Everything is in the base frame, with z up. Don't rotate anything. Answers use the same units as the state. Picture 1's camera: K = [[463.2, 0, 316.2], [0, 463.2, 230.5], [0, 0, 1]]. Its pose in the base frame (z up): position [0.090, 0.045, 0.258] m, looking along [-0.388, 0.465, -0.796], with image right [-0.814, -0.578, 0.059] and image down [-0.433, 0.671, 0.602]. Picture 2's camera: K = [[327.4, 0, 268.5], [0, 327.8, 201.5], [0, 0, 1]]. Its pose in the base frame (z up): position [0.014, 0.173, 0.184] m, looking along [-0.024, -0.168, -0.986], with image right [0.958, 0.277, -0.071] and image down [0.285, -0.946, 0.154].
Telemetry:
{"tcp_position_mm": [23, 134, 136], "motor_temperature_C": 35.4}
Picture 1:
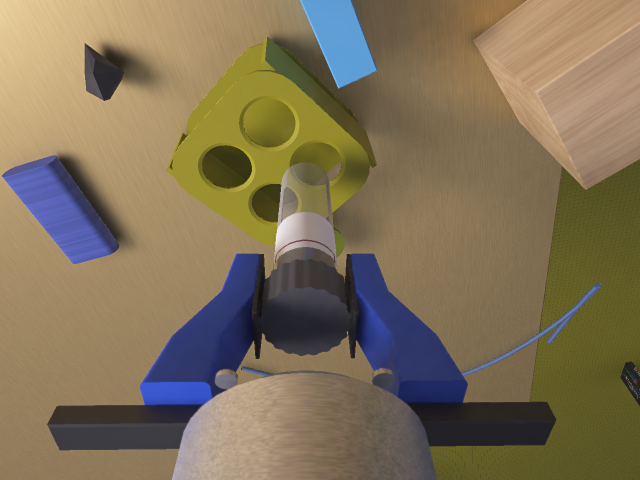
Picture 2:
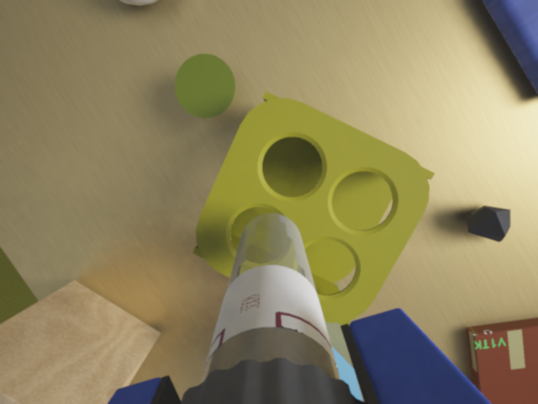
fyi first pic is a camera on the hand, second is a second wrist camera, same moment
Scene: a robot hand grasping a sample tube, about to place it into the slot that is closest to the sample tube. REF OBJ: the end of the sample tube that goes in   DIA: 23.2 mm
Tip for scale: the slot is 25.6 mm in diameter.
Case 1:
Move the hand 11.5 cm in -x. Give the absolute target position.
[-92, 134, 136]
